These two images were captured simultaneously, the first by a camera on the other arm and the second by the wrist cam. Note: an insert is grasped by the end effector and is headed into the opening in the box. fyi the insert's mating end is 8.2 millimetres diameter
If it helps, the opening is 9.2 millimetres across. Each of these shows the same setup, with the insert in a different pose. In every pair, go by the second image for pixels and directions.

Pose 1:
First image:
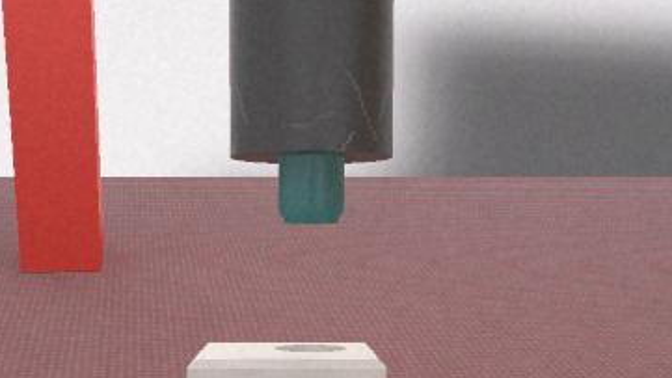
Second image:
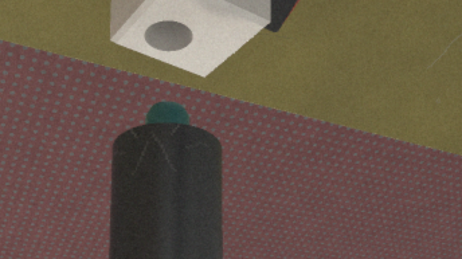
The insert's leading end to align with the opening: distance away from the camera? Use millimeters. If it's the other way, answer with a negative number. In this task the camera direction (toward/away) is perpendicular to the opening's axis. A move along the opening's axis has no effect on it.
0.0
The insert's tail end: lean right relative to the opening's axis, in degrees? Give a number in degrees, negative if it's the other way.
0
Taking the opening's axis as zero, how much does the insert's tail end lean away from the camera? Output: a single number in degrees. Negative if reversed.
0
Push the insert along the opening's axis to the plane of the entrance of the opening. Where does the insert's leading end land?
(168, 36)

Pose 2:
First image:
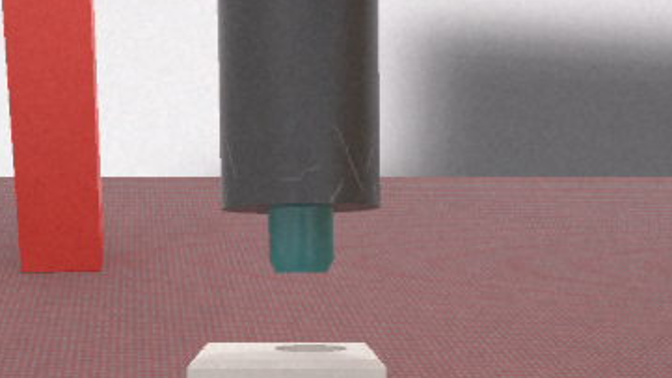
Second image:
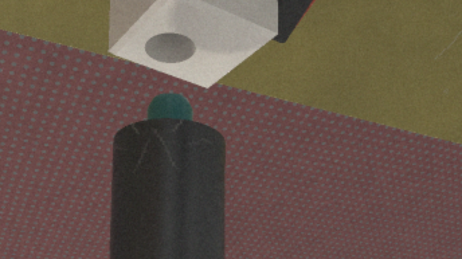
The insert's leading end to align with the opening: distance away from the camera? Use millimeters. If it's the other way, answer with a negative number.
-1.9
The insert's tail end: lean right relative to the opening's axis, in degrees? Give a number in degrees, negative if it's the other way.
0
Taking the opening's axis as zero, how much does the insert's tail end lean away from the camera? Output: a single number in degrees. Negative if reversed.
2
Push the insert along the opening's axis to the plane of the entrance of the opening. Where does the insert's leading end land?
(170, 54)
